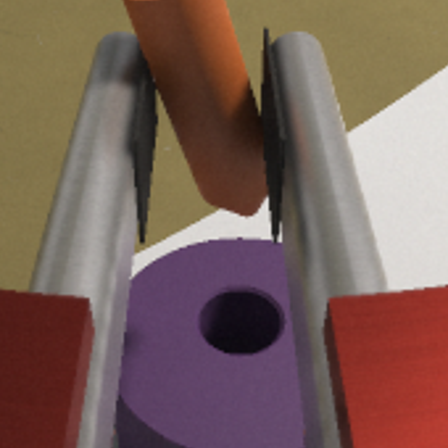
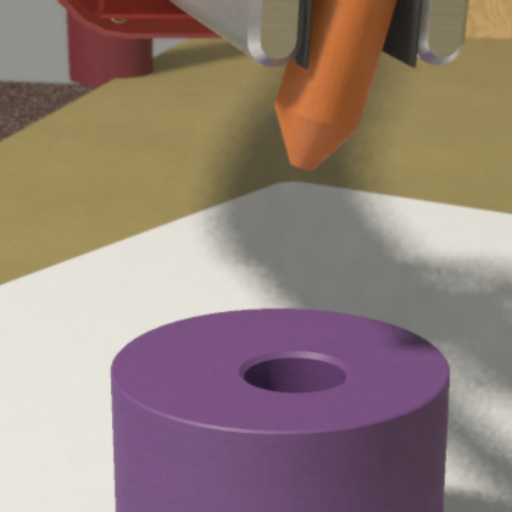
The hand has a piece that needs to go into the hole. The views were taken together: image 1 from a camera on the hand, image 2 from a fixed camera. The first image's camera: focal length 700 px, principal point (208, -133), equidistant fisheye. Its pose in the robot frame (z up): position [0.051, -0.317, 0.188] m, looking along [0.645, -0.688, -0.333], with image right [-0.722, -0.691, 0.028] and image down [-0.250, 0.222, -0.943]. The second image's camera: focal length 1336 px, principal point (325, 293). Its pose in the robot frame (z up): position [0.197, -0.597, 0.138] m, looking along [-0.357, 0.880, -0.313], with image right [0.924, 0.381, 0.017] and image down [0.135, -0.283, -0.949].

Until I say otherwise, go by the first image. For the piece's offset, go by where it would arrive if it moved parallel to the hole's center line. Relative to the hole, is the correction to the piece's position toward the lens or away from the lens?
Toward the lens

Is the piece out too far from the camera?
Yes

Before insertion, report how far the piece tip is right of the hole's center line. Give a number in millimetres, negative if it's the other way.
-0.5

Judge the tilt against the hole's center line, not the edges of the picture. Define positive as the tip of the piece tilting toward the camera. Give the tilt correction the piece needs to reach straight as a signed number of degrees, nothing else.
2

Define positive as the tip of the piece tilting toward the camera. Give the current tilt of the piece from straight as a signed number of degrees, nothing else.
-2

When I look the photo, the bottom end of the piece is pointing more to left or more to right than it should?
right

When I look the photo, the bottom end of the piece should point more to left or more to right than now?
left
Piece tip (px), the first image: (248, 209)
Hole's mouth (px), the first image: (239, 319)
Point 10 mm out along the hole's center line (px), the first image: (242, 295)
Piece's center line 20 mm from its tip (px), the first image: (222, 136)
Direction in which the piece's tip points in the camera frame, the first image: [0.26, 0.91, 0.33]
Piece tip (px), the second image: (301, 167)
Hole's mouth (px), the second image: (295, 371)
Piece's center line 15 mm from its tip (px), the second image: (326, 81)
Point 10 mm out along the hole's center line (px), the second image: (295, 318)
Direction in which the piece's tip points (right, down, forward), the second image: [-0.28, 0.94, 0.19]
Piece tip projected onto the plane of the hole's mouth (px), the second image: (299, 372)
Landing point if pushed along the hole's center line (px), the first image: (238, 316)
